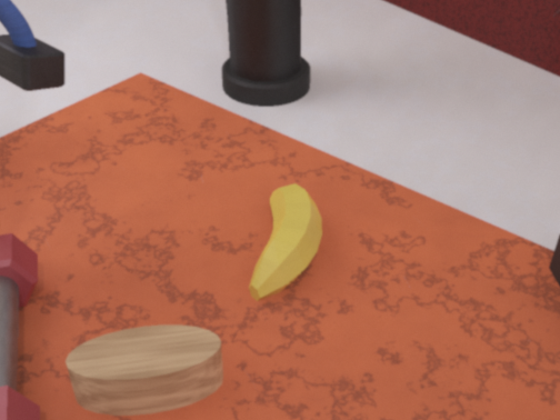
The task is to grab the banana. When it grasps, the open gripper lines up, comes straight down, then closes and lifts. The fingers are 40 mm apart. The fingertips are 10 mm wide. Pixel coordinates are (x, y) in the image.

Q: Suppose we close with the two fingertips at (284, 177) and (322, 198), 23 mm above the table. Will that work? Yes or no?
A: No
